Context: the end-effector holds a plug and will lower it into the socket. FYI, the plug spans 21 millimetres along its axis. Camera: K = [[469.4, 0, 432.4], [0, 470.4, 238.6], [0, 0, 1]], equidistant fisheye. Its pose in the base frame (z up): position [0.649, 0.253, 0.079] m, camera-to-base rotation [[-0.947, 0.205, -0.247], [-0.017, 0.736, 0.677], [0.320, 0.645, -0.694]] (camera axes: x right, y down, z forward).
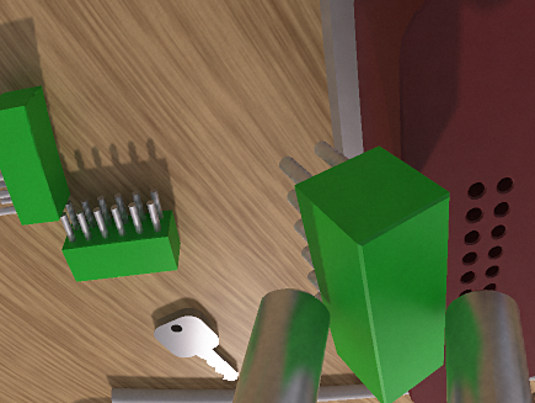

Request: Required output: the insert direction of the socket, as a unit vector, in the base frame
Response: [0.00, 0.00, -1.00]
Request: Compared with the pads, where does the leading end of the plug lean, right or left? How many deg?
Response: 41.6° left
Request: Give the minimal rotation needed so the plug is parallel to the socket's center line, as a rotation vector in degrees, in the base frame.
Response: [0, 23, 0]
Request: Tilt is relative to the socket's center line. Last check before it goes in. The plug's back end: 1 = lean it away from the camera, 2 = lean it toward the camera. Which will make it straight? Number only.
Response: 2
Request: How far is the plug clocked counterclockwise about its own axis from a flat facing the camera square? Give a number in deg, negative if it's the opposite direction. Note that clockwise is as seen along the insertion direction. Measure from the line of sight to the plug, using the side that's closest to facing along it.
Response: -24.8
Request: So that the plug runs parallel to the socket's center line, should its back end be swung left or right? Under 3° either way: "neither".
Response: left
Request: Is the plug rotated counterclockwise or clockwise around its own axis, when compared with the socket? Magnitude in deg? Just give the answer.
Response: 1.0° counterclockwise
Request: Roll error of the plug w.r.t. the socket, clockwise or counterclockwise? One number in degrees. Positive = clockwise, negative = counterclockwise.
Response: -1.0
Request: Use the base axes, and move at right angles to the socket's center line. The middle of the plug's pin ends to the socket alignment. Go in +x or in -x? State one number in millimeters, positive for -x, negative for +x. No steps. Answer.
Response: 28.1
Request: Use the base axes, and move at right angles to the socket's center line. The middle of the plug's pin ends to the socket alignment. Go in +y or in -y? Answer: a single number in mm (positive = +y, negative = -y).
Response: 13.3
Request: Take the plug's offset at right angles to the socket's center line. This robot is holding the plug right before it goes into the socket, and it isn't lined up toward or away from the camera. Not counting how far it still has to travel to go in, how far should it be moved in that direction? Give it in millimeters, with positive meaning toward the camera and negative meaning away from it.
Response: -20.8 mm
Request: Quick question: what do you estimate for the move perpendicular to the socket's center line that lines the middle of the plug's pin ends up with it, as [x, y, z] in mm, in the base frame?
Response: [-28.1, 13.3, 0.0]
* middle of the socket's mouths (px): (484, 245)
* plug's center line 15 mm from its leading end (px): (381, 291)
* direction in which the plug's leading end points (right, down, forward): [-0.66, -0.51, 0.55]
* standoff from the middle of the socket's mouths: 2.6 mm
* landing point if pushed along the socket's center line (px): (316, 219)
